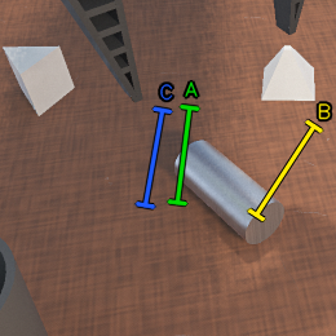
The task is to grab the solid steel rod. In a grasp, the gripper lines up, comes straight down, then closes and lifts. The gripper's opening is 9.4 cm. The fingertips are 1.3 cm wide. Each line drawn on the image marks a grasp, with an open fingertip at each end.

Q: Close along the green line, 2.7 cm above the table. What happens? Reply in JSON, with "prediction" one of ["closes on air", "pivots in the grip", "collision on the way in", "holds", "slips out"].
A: {"prediction": "slips out"}
